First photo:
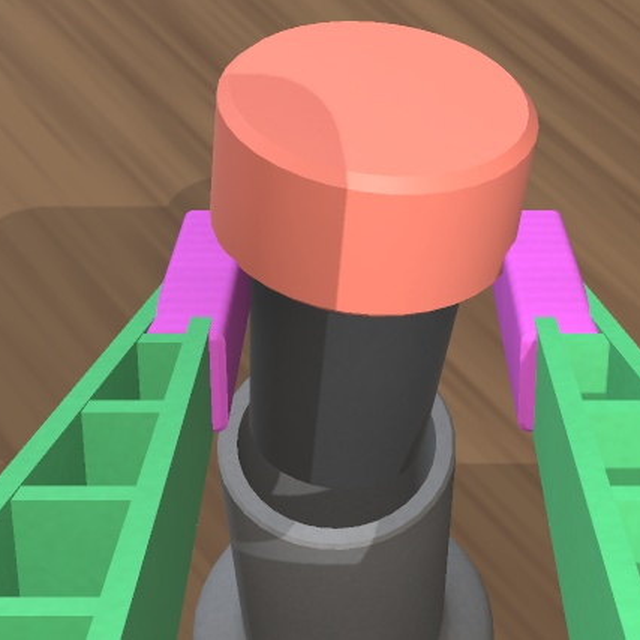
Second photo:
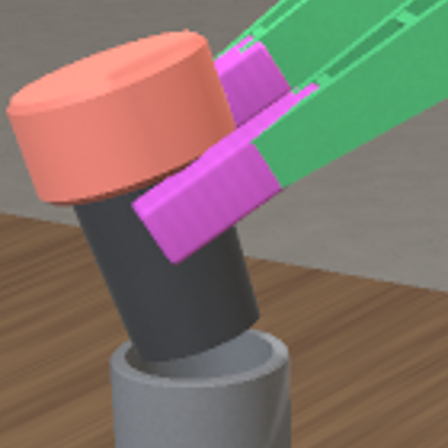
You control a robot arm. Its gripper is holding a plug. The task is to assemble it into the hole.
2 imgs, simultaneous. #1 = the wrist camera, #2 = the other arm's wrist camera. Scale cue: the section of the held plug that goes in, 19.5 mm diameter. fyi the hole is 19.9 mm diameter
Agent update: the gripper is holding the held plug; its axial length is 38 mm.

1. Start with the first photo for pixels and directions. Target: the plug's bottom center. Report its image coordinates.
[337, 425]
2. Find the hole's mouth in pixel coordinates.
[336, 439]
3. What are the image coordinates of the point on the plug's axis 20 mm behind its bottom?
[358, 262]
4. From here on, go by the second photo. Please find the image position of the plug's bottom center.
[198, 334]
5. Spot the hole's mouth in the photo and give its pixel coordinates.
[198, 353]
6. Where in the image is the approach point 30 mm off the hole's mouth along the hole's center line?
[188, 133]
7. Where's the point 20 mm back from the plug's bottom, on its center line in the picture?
[148, 195]
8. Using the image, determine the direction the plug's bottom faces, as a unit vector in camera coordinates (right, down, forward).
[0.34, 0.90, 0.28]
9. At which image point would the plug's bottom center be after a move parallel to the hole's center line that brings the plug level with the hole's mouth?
[199, 352]
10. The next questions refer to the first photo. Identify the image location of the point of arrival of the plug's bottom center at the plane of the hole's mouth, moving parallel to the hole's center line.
[337, 439]
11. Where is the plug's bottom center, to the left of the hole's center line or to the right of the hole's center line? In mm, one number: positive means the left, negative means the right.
0
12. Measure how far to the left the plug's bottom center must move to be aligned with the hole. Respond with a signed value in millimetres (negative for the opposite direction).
0
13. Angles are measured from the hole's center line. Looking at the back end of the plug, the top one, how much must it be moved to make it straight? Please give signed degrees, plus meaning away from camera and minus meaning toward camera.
-15°
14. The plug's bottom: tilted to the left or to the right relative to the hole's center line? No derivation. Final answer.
left
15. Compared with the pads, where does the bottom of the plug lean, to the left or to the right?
left
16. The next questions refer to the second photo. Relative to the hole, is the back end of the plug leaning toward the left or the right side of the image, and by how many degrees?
Toward the left side, 16 degrees
